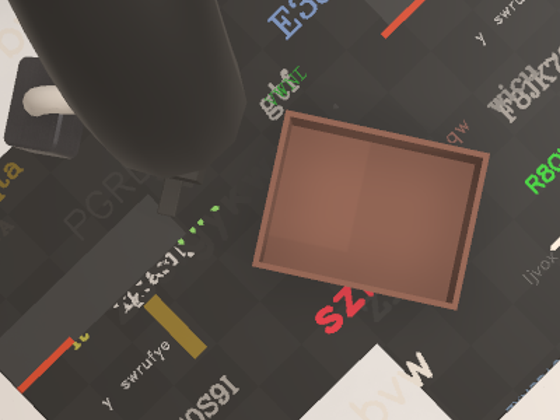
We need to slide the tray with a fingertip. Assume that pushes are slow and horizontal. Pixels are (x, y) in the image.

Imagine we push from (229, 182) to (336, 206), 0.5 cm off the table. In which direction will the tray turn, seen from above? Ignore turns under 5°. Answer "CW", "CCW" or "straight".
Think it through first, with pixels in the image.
In the image, it goes mostly right.
The center of mass is at (369, 212).
The push's line passes through the center of mass.
Pushing right, through the center of mass, slides it with almost no turn.
Answer: straight
